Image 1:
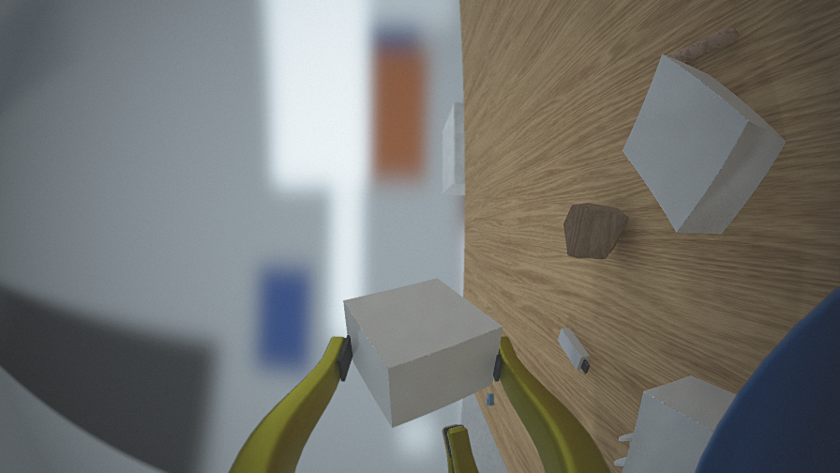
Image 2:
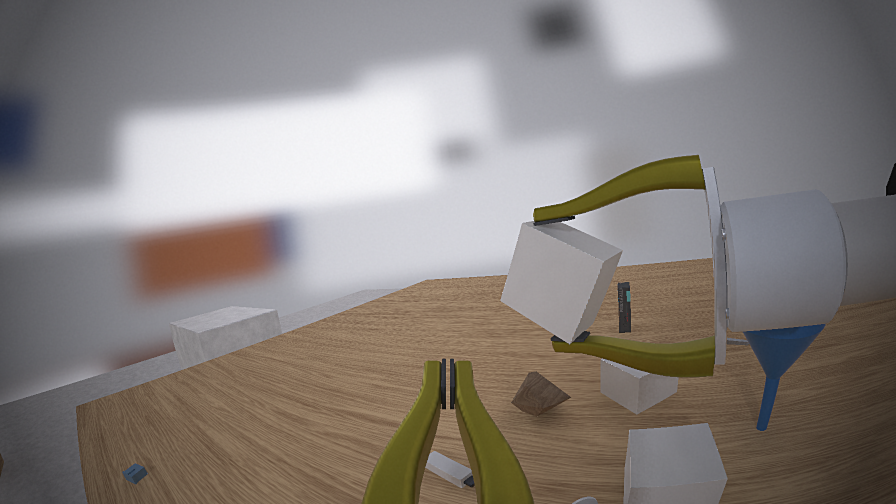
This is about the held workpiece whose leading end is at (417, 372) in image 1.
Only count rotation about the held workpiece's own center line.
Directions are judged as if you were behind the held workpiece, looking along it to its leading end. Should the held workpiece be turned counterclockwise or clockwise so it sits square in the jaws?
clockwise
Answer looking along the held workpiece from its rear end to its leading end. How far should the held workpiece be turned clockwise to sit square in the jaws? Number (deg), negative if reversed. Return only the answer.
29.0
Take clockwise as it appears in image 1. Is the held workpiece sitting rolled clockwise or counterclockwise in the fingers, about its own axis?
counterclockwise
